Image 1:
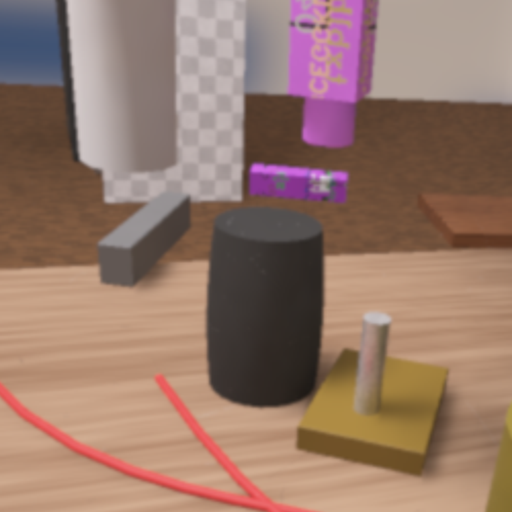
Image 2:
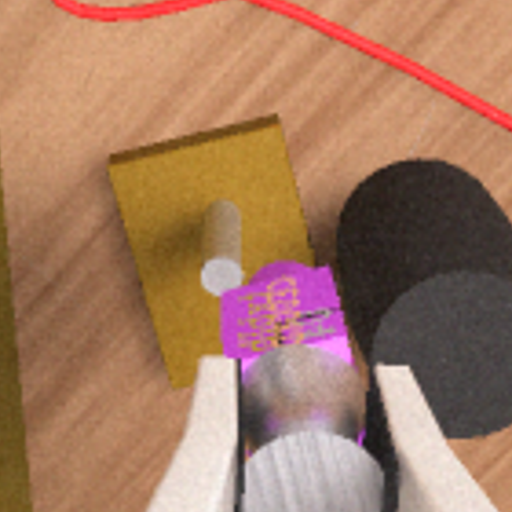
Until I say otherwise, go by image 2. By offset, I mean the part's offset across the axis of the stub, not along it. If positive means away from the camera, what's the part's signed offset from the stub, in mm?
-23 mm
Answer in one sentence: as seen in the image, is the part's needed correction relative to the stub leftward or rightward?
Its needed correction is leftward.
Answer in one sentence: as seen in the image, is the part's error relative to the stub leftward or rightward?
Its error is rightward.
